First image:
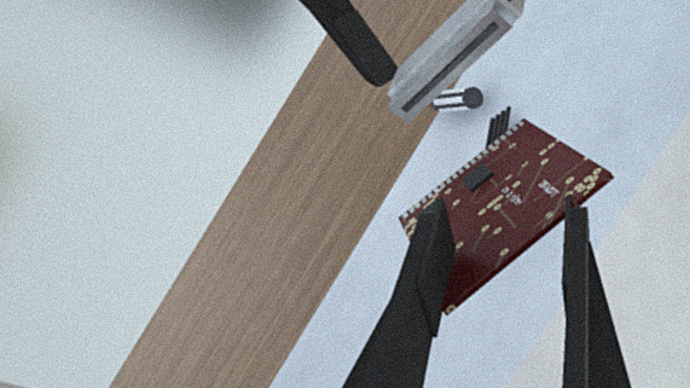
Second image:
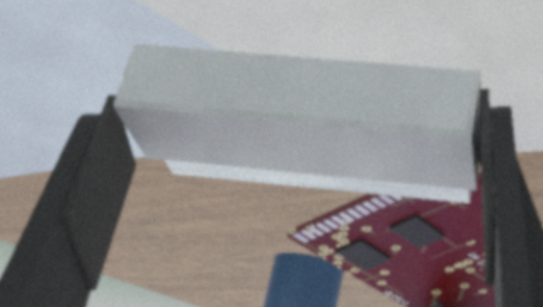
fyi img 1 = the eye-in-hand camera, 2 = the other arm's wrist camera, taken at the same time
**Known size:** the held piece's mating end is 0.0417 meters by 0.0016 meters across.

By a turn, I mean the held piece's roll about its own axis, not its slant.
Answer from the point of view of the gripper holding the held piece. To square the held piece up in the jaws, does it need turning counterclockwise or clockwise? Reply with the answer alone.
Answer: Clockwise

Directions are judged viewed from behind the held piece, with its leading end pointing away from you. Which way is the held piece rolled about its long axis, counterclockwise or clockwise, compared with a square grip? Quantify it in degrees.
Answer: Counterclockwise, 32 degrees
